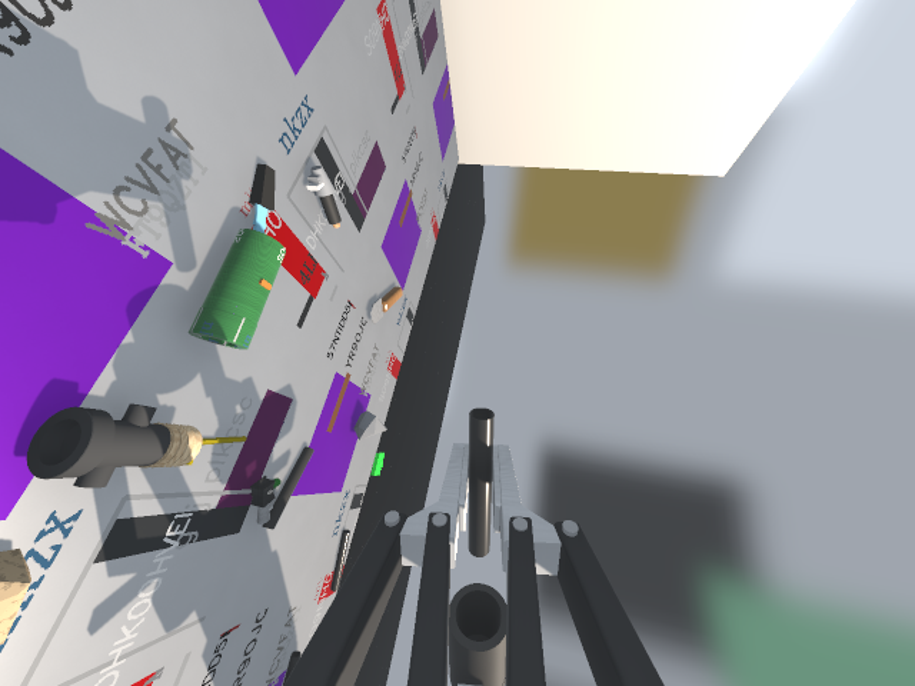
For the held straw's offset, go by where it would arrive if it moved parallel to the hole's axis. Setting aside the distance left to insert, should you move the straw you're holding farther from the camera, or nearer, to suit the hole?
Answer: Nearer
